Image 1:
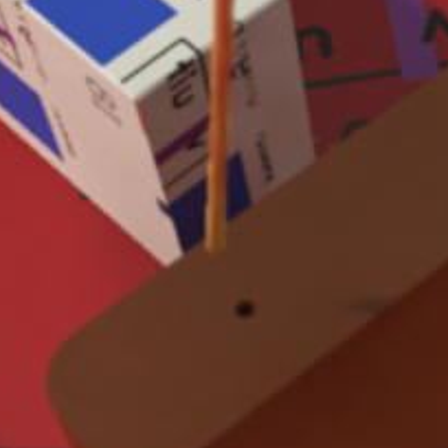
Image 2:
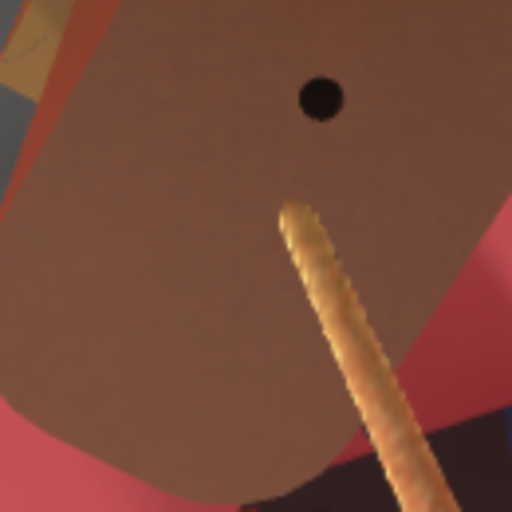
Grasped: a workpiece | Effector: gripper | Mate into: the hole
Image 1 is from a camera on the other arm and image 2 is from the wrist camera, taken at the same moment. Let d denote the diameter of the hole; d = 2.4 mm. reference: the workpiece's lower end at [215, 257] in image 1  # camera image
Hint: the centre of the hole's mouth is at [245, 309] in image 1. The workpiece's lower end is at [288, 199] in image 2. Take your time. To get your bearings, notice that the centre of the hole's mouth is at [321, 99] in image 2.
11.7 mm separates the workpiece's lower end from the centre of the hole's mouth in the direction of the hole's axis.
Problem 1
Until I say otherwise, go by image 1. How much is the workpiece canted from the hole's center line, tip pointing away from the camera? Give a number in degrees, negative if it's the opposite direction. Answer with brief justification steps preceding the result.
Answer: Tip at [215, 257]
30 mm back along its center line: [220, 102]
If it were straight, that would be at [168, 84]
The difference has a component of 26.5 px closer to the camera
At about 7.99 px/mm, that's 26.5 / 7.99 = 3.3 mm
Its rear end leans asin(3.3 / 30) = 6° that way, so its tip points farther from the camera
Final answer: +6
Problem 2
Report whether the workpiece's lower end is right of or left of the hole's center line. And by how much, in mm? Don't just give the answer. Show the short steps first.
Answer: Tip at [215, 257], hole at [245, 309]
Gap along the axis ≈ 11.7 mm
Pushed straight in, it lands at [230, 313]
Its miss has a component of 15.7 px left
Scale that way ≈ 8.62 px/mm
Offset = 15.7 / 8.62 = 1.8 mm
Final answer: 1.8 mm left
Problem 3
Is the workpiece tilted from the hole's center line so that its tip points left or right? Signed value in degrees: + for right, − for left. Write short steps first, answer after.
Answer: Tip at [215, 257]
30 mm back along its center line: [220, 102]
If it were straight, that would be at [168, 84]
The difference has a component of 45.9 px right
At about 10.55 px/mm, that's 45.9 / 10.55 = 4.4 mm
Its rear end leans asin(4.4 / 30) = 8° that way, so its tip points left
Final answer: -8
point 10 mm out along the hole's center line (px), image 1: [233, 262]
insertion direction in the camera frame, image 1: [0.02, 0.56, 0.83]
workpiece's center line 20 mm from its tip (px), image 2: [373, 384]
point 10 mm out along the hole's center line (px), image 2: [320, 166]
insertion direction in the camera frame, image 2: [0.00, -0.46, 0.89]
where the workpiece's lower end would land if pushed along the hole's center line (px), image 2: [292, 118]
